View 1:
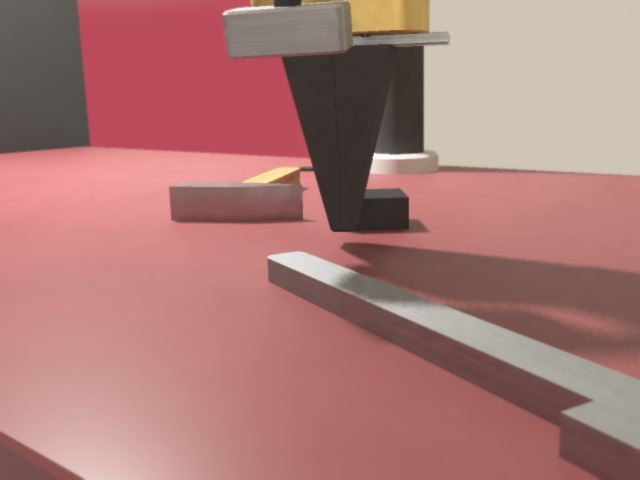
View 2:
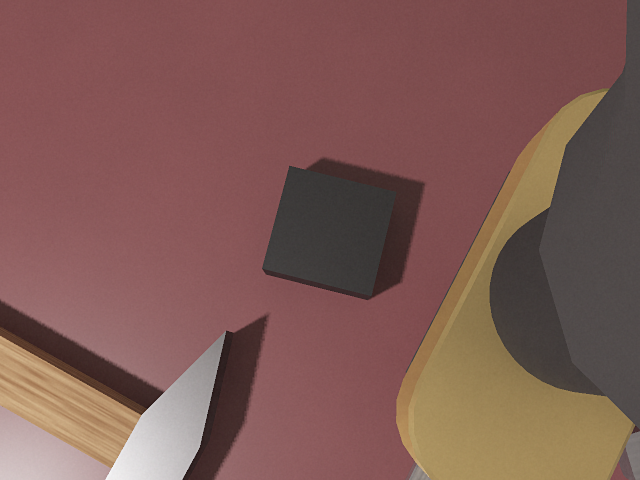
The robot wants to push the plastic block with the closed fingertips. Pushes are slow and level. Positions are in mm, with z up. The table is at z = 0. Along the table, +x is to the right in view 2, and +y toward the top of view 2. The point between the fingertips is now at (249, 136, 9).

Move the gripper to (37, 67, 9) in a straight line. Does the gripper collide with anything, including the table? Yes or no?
Yes
